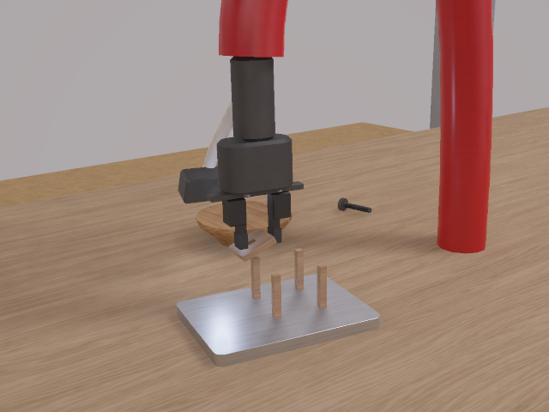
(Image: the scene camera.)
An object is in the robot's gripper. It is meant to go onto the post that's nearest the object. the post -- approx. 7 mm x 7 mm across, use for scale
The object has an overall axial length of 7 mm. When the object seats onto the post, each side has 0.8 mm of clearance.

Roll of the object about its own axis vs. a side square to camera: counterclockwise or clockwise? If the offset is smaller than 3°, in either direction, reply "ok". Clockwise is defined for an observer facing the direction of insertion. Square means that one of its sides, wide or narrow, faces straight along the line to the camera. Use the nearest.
Counterclockwise

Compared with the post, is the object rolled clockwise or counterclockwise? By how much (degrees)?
0.8° counterclockwise

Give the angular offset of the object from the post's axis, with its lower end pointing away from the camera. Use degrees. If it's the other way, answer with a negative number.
6.4

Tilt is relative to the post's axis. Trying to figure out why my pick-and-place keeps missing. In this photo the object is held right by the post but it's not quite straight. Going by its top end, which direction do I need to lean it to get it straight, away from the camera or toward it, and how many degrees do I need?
Away from the camera, 6.4°

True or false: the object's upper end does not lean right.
true

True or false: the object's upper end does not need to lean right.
false

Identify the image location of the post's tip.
(255, 257)

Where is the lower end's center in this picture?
(253, 247)

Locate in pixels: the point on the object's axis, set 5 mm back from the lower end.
(251, 243)

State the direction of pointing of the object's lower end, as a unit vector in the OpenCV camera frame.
[0.37, 0.85, 0.38]

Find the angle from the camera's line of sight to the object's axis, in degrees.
65.2

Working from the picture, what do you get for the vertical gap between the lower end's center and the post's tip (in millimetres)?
11.3

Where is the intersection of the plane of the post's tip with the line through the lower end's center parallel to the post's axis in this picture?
(253, 257)

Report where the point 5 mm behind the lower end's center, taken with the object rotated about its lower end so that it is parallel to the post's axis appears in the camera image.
(253, 242)
